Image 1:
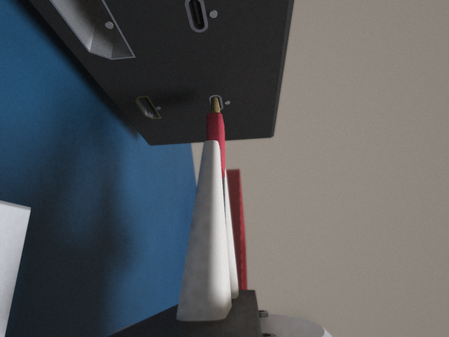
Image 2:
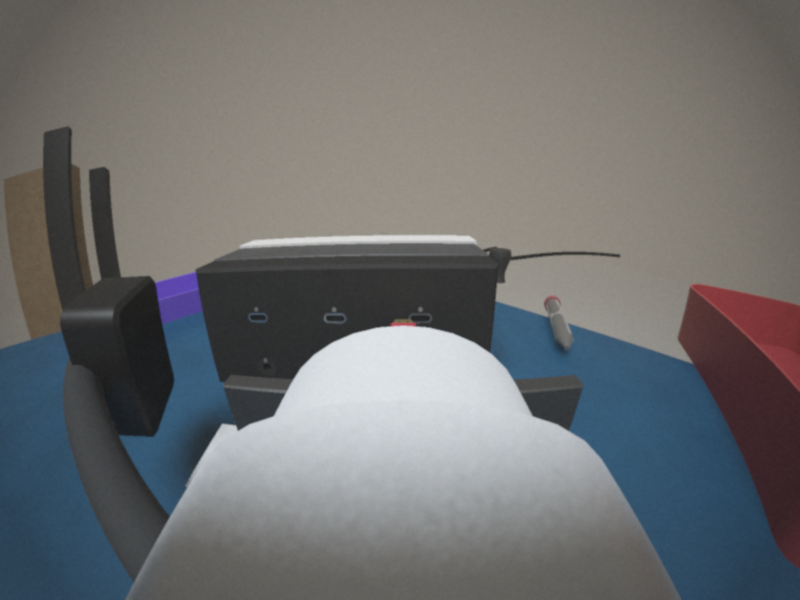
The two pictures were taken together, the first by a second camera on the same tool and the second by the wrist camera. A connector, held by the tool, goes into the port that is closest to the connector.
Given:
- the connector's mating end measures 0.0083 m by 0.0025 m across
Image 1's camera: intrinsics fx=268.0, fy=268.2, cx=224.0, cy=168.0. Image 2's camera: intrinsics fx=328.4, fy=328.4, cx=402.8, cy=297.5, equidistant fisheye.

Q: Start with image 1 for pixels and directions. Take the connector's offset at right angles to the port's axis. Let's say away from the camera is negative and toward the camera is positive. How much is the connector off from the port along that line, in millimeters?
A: +7.7 mm

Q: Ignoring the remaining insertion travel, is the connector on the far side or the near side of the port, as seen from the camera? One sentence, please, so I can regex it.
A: It is on the near side.
